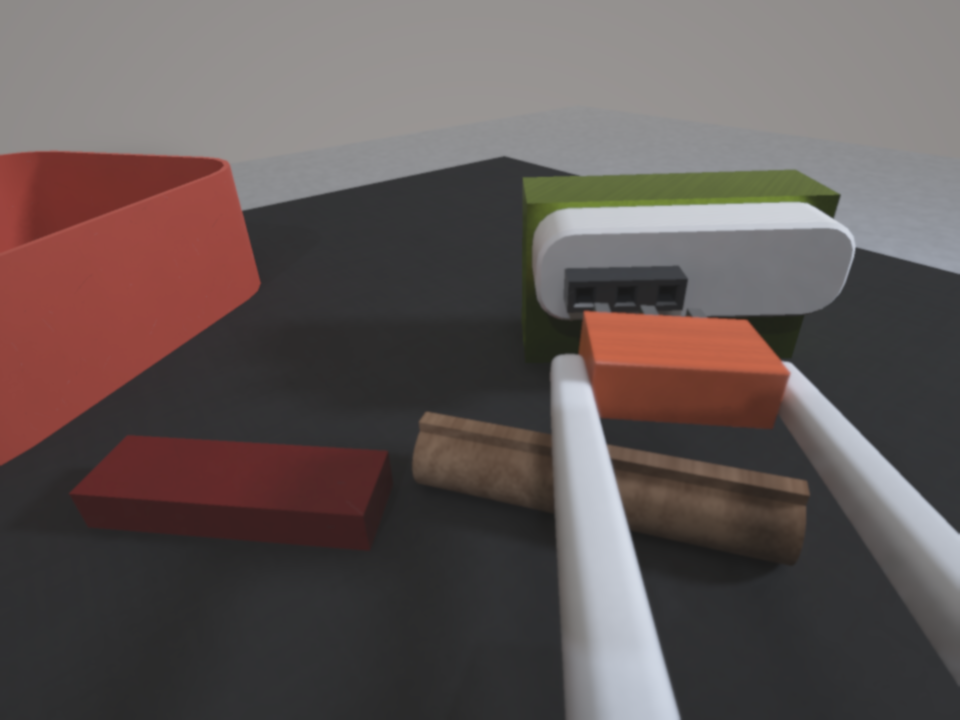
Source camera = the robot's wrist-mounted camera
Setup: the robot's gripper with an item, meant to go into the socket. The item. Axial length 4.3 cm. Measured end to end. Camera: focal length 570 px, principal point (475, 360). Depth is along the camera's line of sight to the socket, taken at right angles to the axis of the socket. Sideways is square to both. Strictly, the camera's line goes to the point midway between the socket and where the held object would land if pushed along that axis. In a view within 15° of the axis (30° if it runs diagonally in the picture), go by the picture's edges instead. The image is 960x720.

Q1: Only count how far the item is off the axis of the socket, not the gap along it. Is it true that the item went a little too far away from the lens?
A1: No

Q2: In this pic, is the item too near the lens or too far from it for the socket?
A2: Too near

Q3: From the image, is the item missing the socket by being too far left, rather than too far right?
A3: No

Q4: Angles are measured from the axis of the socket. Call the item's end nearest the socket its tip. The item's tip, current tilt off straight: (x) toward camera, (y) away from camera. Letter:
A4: y

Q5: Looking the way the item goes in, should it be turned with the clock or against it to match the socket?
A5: Against it
